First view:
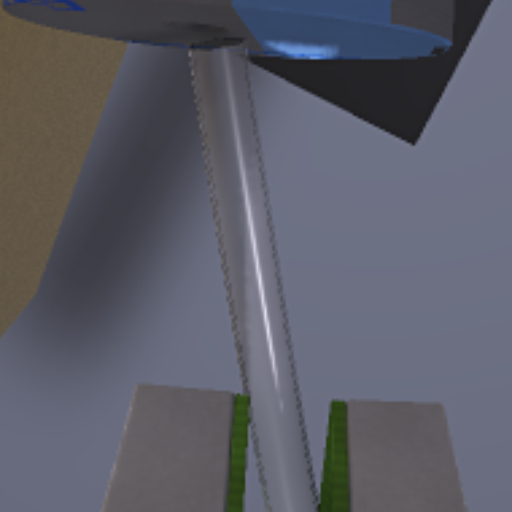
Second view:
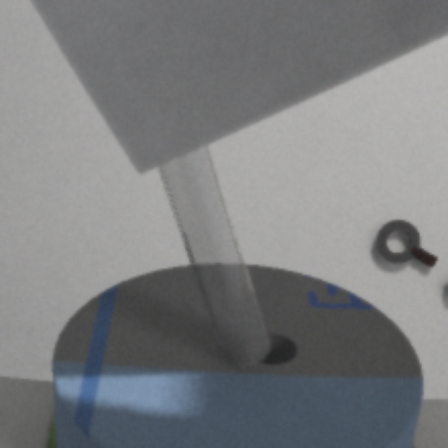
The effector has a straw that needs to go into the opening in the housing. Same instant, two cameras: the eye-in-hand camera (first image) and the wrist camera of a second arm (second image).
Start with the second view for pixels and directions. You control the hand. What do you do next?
Tilt the straw's tail end 15° to the right and 13° further from the camera, pivoting on its tip. Move the straw 2.5 mm to the right and 1.7 mm further from the camera. Then slide it straight in.
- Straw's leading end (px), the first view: [217, 43]
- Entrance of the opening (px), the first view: [195, 27]
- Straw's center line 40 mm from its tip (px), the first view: [286, 472]
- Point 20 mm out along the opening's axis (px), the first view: [175, 275]
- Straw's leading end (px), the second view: [246, 349]
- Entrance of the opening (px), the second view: [271, 348]
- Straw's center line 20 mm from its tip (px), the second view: [198, 201]
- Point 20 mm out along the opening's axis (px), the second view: [287, 177]
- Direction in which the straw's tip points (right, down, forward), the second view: [0.20, 0.86, 0.48]
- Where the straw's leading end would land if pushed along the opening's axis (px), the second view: [245, 356]
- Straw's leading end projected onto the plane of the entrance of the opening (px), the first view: [217, 32]
